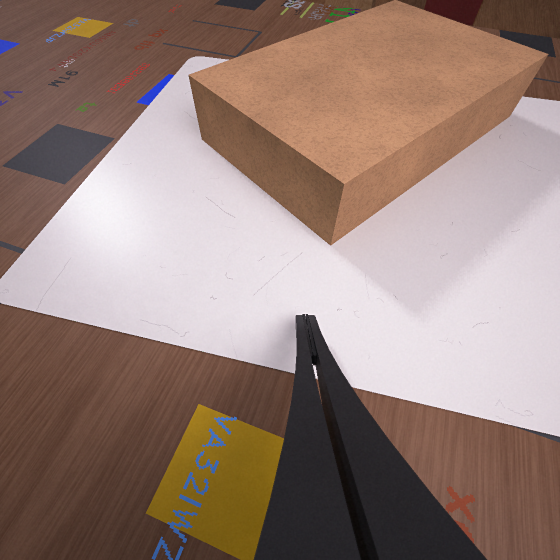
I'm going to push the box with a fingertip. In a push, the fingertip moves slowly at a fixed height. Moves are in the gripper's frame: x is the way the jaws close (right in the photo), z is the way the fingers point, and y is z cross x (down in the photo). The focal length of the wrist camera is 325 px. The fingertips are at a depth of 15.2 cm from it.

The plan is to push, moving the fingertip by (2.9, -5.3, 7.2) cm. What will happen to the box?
It slides along with almost no turn.
